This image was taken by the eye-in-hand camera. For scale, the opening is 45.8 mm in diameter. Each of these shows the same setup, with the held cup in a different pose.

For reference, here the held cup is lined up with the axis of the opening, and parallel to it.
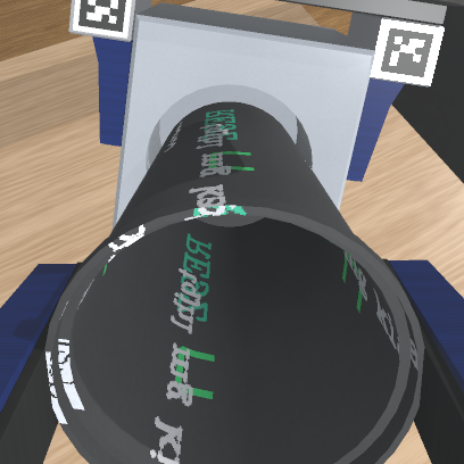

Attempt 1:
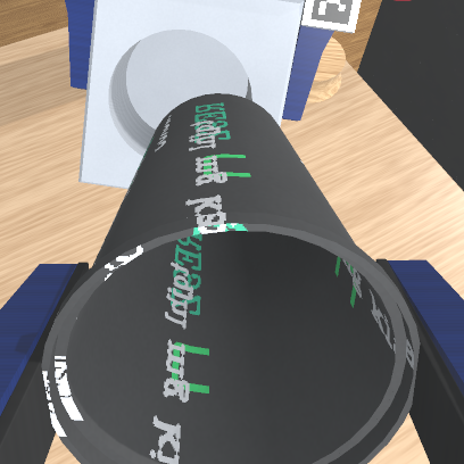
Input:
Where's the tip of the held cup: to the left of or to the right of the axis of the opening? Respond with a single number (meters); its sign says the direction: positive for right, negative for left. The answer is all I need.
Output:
0.014

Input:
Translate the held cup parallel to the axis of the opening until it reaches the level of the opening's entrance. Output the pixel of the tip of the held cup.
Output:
(219, 128)

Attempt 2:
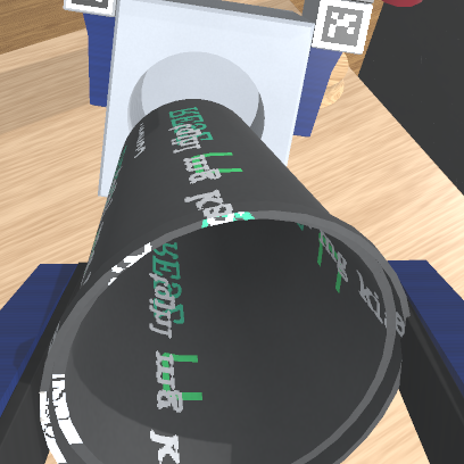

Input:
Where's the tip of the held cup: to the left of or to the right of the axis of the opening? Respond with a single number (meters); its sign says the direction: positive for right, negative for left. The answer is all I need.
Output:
0.001

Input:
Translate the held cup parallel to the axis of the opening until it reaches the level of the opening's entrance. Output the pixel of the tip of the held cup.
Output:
(196, 127)

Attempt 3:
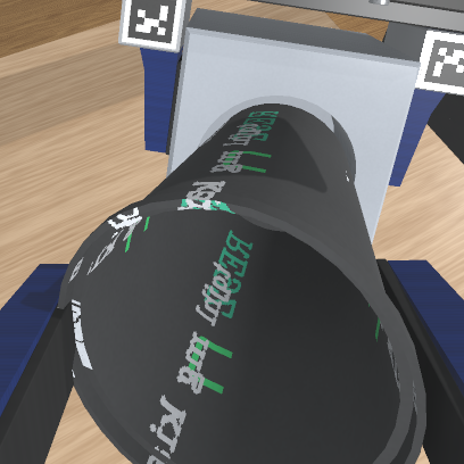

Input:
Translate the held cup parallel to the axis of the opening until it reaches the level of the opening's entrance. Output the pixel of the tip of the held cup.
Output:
(274, 160)

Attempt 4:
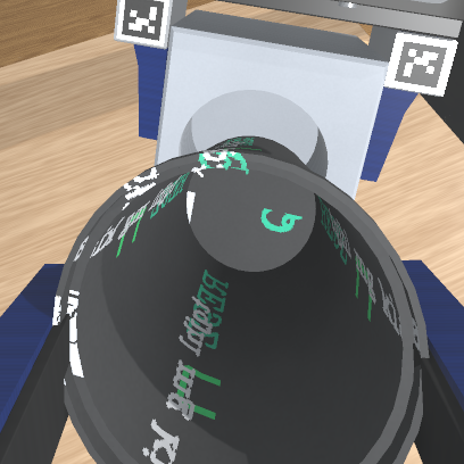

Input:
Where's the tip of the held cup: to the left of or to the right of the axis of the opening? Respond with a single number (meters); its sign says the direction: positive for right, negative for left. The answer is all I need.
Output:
0.000

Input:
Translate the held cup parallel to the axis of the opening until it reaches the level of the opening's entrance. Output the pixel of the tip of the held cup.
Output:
(251, 176)

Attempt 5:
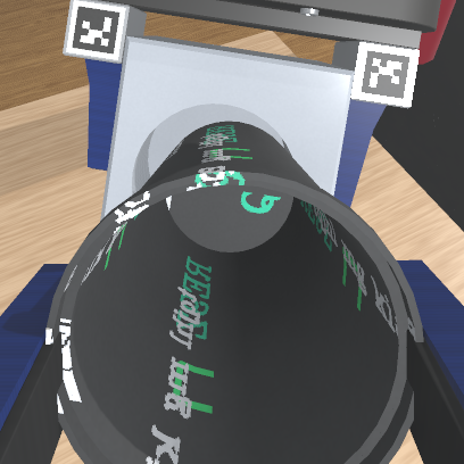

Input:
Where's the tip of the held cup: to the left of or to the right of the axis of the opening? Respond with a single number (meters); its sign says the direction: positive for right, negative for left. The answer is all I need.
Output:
0.004

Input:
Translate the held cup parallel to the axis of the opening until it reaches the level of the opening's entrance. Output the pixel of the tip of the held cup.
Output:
(229, 187)

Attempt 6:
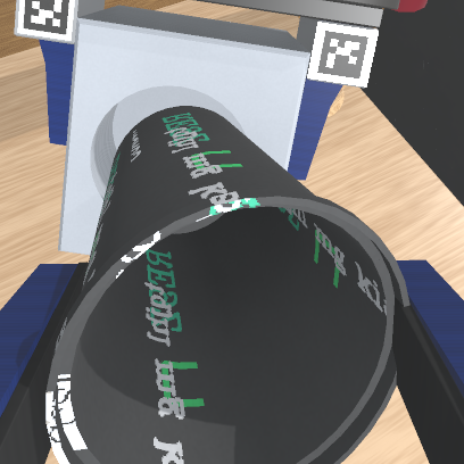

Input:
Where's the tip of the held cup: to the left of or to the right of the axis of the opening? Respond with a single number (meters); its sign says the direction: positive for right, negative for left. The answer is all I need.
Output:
0.004

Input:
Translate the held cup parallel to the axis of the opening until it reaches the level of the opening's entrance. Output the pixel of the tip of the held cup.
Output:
(184, 163)

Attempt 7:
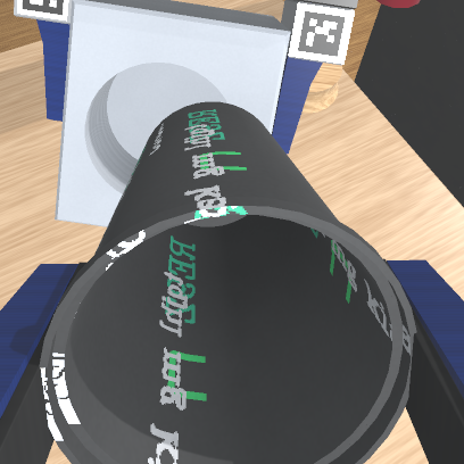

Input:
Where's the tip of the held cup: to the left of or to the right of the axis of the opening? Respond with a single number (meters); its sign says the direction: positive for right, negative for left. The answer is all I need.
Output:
0.016

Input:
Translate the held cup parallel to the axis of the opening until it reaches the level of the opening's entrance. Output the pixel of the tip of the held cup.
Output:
(211, 147)
